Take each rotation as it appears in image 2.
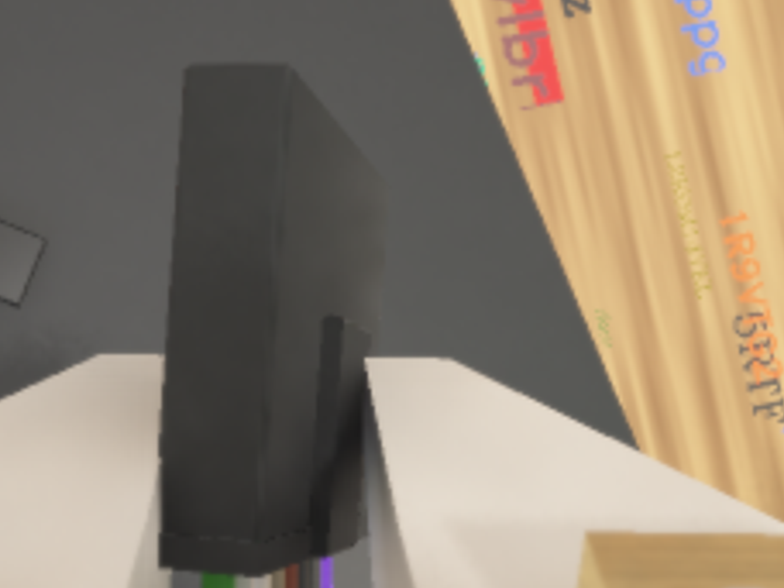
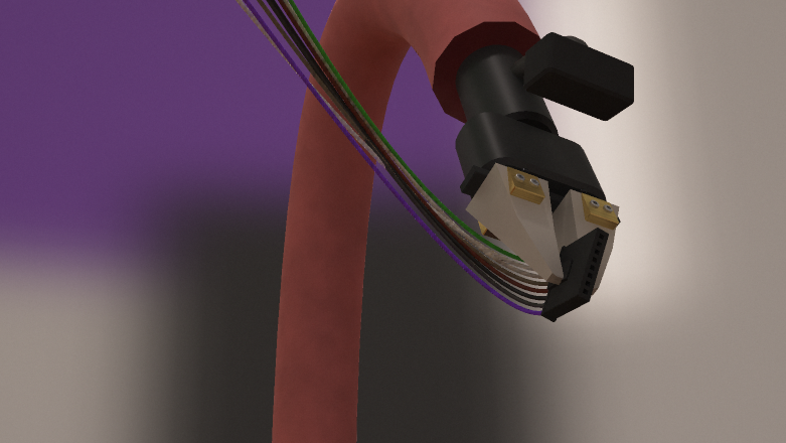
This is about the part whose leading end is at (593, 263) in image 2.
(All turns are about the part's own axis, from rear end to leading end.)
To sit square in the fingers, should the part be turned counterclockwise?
Yes
